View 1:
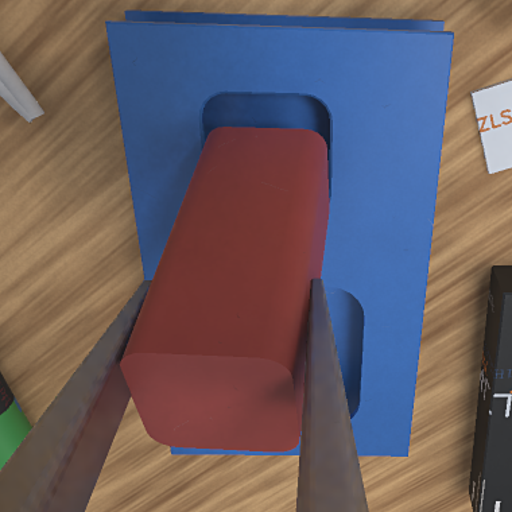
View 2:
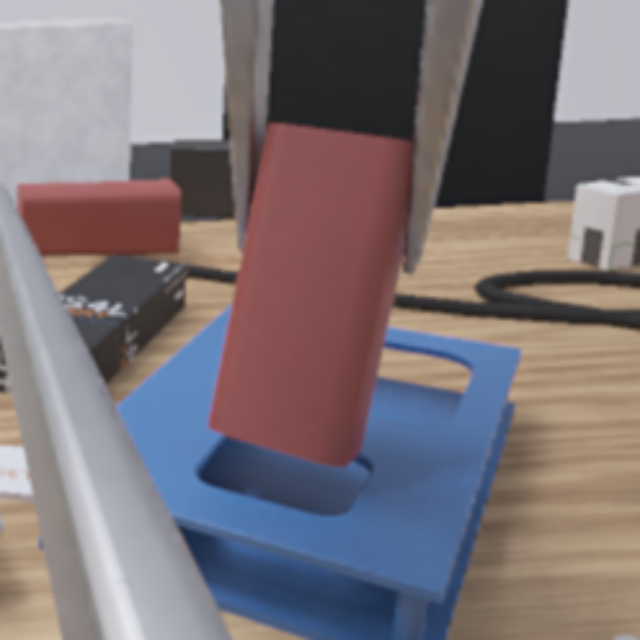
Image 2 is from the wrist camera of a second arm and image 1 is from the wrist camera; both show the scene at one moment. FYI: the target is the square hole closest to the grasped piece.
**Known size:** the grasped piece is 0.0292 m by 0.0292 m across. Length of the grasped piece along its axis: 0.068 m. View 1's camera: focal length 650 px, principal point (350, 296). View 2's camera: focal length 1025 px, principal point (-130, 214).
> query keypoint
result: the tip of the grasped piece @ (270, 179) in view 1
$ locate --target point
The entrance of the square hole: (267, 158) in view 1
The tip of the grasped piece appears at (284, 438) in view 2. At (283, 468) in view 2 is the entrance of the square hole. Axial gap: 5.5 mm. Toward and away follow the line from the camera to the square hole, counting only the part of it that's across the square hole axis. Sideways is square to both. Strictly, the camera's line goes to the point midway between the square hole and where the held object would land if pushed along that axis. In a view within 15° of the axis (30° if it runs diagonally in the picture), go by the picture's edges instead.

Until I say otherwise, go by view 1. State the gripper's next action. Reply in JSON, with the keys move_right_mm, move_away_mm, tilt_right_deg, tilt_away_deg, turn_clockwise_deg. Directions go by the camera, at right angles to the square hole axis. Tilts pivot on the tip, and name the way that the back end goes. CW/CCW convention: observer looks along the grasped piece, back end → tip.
{"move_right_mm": -2.0, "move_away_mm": -3.1, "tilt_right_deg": 0, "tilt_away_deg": -15, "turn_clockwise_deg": 2}
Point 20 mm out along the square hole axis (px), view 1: (259, 187)
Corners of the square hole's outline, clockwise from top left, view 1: (199, 93), (330, 96), (328, 216), (209, 213)
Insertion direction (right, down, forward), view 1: [-0.02, -0.52, 0.85]
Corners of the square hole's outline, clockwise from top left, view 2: (234, 424), (376, 457), (343, 520), (188, 479)
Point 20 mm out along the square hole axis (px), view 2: (289, 384)
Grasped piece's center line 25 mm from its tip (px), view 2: (307, 329)
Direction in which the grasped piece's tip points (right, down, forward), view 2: [-0.17, 0.98, 0.08]
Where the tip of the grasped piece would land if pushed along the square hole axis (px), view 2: (282, 460)
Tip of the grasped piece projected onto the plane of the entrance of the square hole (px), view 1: (272, 171)
